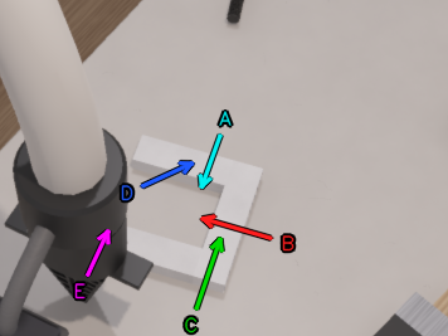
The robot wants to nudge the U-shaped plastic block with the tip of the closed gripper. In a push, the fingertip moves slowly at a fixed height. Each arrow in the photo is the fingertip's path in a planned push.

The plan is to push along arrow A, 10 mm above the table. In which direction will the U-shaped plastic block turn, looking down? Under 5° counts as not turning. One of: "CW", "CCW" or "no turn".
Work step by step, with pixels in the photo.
The push goes from [220, 135] to [201, 186].
In the photo, it goes mostly down.
The center of mass is at [192, 214].
The push's line passes through the center of mass.
Pushing down, through the center of mass, slides it with almost no turn.
Answer: no turn
